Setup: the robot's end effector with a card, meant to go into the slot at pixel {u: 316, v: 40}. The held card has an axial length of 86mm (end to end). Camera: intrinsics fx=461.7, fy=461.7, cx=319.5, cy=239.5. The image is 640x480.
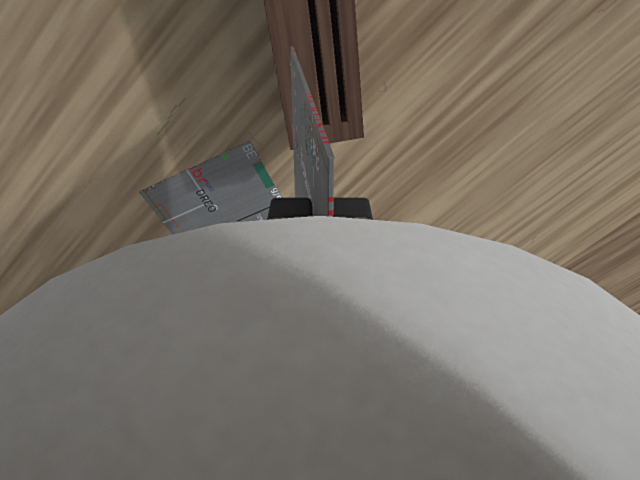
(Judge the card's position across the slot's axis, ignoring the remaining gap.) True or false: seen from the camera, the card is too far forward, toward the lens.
False
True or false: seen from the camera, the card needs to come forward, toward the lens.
True
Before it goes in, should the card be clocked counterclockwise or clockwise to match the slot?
counterclockwise
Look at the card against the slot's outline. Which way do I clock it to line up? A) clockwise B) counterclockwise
B
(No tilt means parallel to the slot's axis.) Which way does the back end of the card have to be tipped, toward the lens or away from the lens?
Away from the lens
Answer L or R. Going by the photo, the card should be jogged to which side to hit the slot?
R
